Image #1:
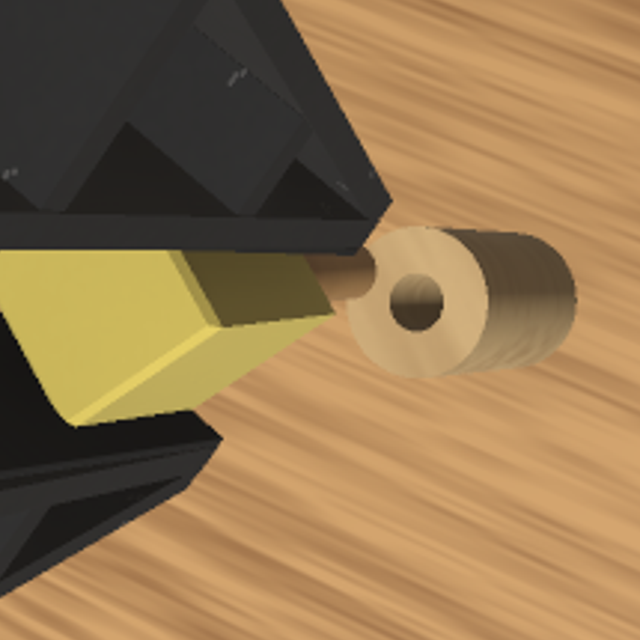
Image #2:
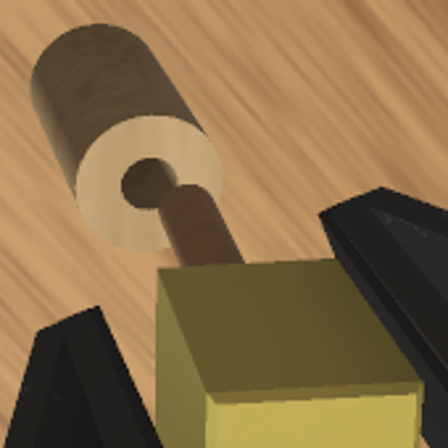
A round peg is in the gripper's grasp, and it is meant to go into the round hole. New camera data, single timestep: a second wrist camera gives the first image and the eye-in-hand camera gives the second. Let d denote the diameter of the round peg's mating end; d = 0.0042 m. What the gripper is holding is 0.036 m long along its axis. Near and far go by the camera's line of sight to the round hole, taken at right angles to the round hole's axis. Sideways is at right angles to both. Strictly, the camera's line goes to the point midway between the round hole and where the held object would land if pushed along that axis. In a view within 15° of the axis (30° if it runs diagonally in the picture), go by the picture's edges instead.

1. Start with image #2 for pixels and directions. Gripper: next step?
Swing the round peg's rear end 3° to the right, pivoting on its tip. Move the round peg 1.6 mm to the left and 2.1 mm further from the camera. Then slide it straight in.
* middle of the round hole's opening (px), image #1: (416,302)
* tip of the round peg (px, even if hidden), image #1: (353,270)
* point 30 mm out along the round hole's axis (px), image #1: (241,306)
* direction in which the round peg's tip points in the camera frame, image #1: [0.33, -0.04, 0.94]
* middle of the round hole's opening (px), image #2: (149,184)
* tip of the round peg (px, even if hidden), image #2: (185,206)
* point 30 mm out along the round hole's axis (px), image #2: (251,369)
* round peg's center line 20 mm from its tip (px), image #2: (247,341)
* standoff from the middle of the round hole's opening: 10.0 mm
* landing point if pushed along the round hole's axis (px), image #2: (155,154)
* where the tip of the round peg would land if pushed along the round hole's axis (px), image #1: (405,271)
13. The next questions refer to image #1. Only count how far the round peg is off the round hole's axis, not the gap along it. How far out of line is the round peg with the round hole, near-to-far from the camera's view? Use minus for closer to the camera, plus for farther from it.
+0.9 mm
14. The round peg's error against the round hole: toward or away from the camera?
Away
